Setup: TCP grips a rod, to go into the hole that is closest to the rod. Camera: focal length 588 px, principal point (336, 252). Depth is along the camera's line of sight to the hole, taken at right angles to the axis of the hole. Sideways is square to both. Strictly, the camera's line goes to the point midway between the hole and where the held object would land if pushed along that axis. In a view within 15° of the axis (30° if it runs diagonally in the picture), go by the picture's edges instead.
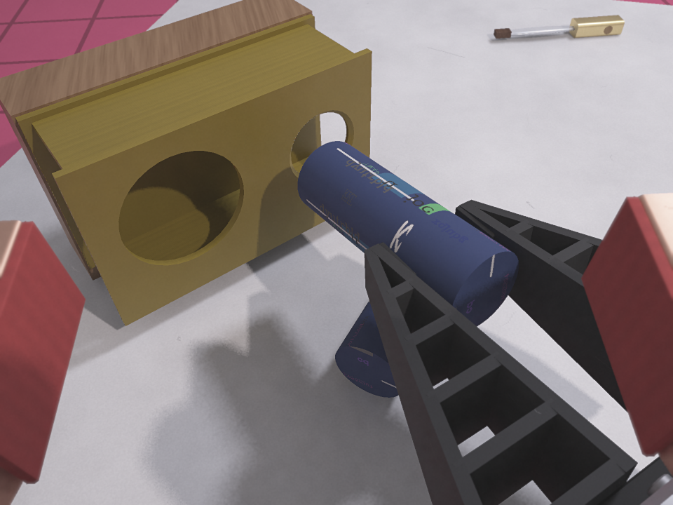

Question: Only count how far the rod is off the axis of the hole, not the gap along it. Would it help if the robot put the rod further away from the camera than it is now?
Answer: Yes
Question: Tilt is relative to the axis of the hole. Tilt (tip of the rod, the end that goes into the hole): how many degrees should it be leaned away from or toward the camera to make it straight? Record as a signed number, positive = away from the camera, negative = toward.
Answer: -5°
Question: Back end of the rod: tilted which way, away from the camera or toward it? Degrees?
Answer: Toward the camera, 5°
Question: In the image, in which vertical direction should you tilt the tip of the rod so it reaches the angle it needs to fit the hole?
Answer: Up
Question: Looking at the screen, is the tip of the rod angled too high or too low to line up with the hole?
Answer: Too low
